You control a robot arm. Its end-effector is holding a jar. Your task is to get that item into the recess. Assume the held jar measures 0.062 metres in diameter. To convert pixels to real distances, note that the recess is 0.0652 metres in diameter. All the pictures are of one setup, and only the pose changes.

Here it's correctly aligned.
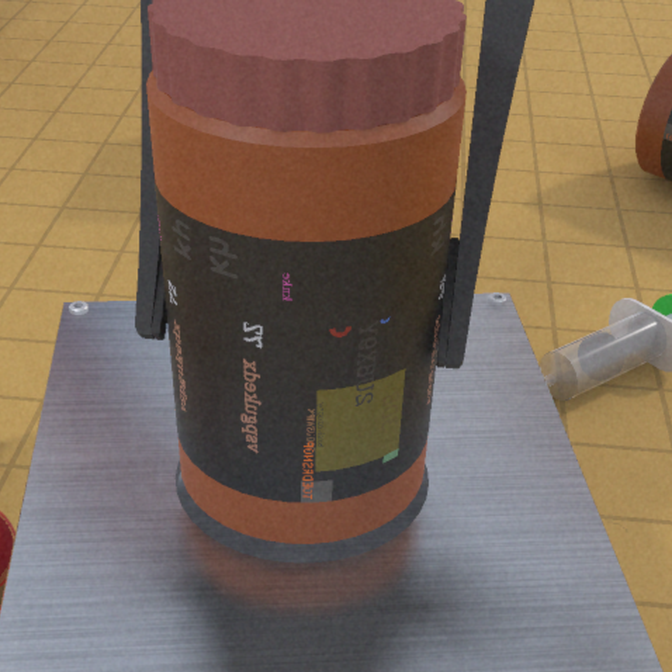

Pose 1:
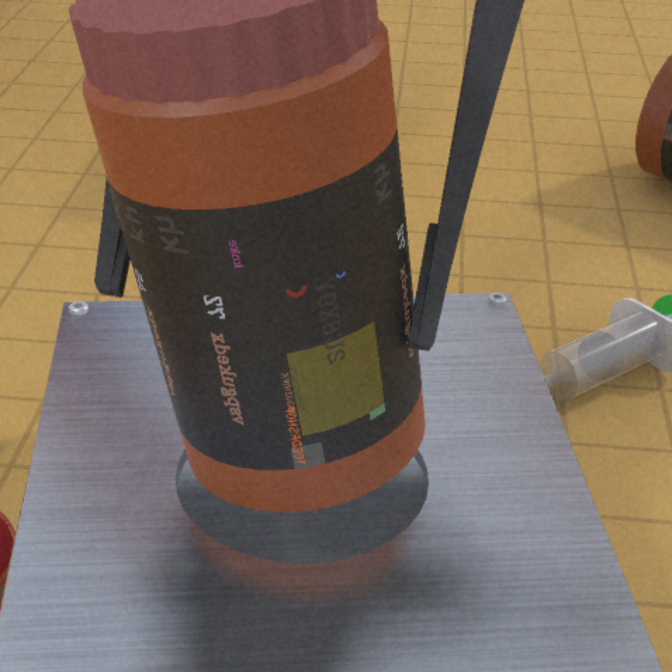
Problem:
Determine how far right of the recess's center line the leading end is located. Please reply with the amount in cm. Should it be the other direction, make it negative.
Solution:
0.10
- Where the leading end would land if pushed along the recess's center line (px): (306, 455)

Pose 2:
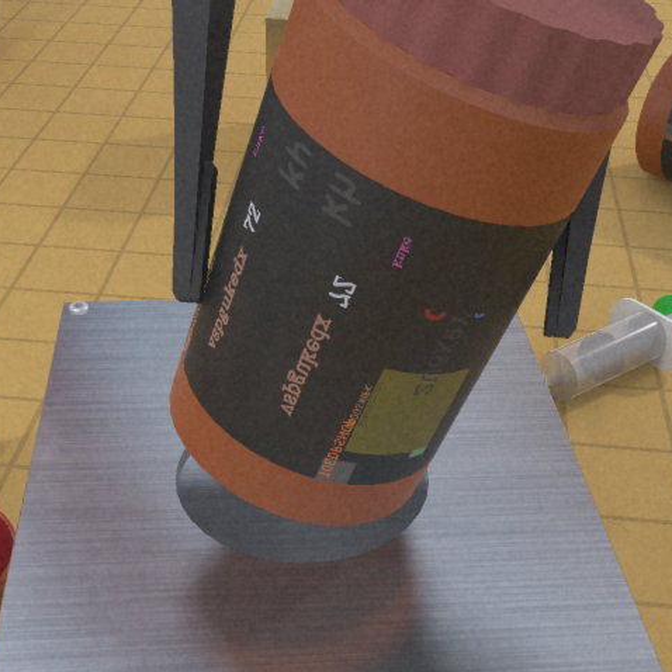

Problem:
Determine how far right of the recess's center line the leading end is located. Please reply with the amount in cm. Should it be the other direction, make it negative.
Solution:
-0.17
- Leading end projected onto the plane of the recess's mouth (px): (295, 501)

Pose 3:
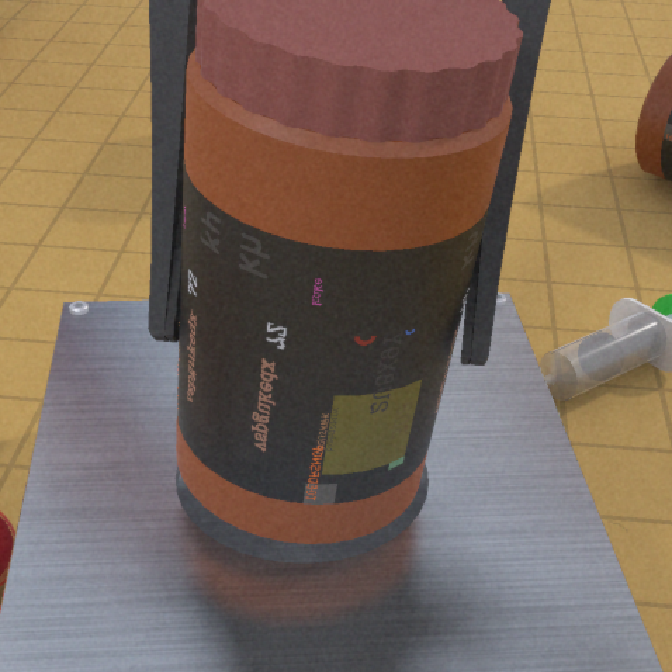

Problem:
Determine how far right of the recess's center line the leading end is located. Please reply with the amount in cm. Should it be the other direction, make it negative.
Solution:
-0.09
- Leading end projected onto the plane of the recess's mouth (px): (298, 477)

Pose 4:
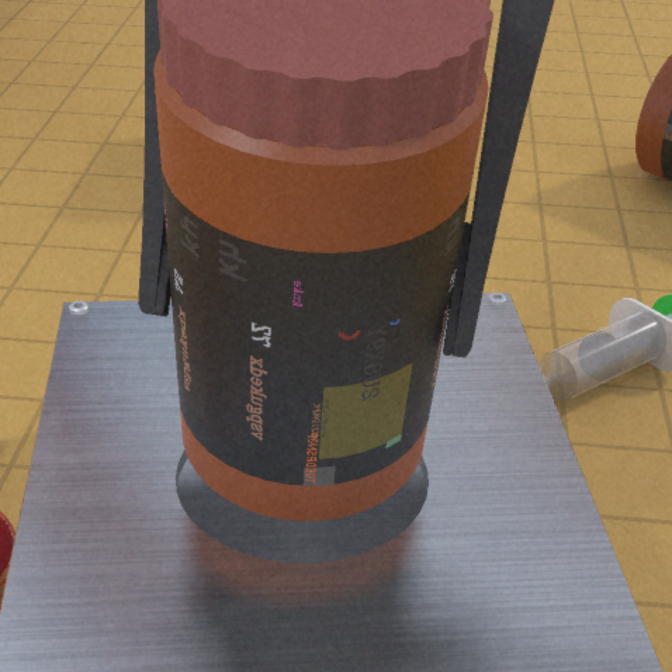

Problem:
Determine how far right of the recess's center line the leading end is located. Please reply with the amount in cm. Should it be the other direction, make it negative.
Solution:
0.01
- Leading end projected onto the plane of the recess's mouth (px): (303, 458)

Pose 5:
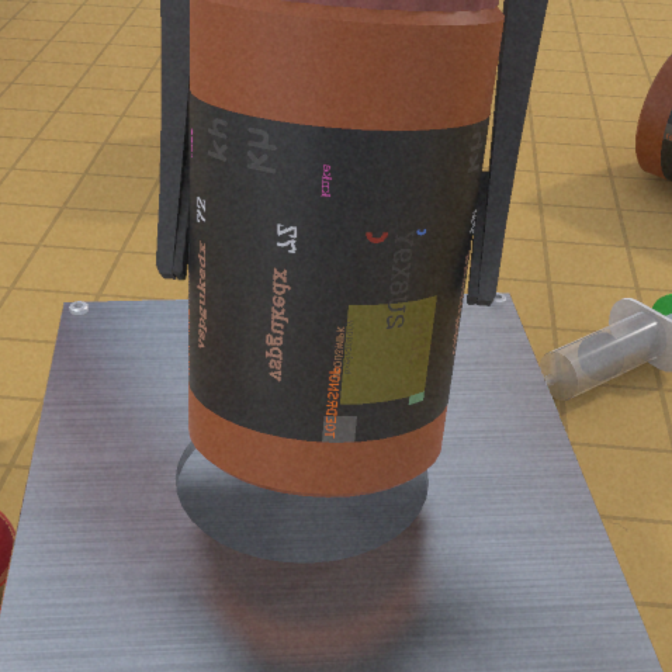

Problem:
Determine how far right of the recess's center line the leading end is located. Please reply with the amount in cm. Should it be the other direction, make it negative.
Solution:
0.31
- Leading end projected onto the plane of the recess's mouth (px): (314, 483)

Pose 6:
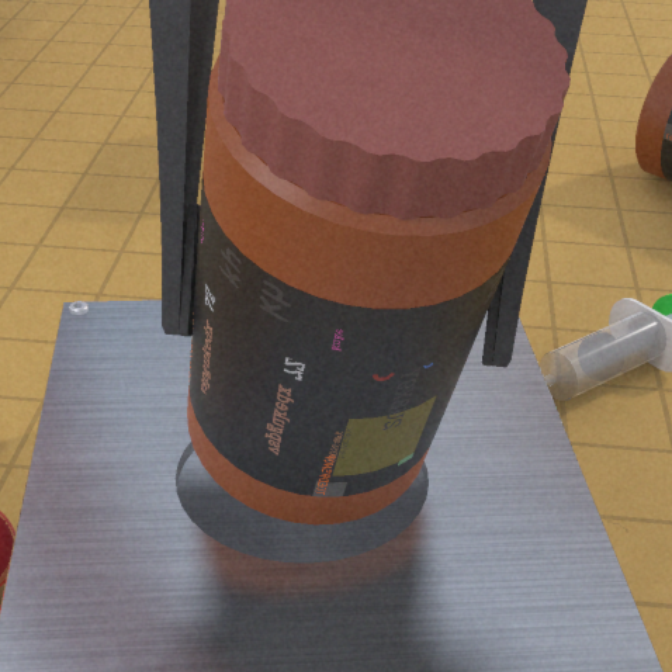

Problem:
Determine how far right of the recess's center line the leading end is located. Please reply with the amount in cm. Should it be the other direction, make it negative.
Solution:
0.14
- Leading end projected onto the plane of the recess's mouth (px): (308, 456)

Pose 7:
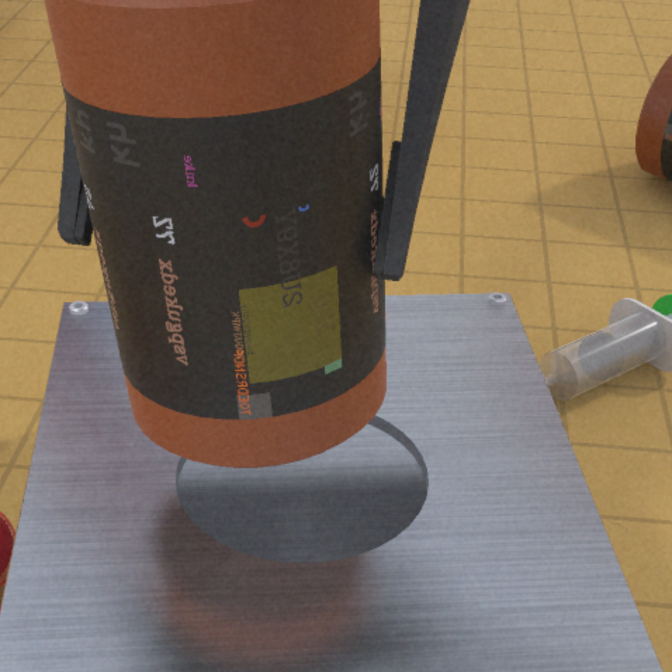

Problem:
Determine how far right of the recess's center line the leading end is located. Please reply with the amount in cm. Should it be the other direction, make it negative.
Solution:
-1.06
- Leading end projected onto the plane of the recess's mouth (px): (261, 469)
